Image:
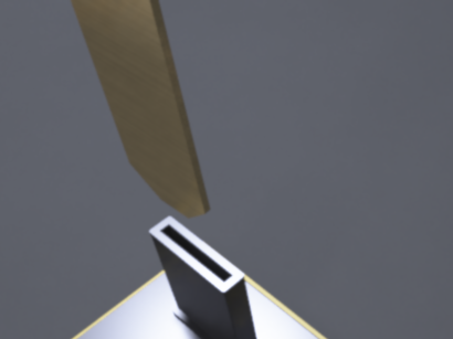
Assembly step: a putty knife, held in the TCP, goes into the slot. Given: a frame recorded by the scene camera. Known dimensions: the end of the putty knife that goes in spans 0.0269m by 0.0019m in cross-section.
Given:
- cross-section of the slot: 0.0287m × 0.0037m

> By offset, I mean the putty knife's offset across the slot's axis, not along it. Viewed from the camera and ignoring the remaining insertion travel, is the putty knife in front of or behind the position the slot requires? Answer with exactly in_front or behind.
in_front

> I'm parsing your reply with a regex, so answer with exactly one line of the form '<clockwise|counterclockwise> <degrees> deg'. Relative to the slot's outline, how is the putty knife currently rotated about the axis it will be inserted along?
counterclockwise 3 deg

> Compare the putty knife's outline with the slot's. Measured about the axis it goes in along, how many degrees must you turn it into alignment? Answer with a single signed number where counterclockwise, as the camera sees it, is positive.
-3 degrees

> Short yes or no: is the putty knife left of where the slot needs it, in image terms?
Yes

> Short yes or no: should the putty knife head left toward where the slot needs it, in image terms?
No

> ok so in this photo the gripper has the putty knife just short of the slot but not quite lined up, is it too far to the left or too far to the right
too far to the left
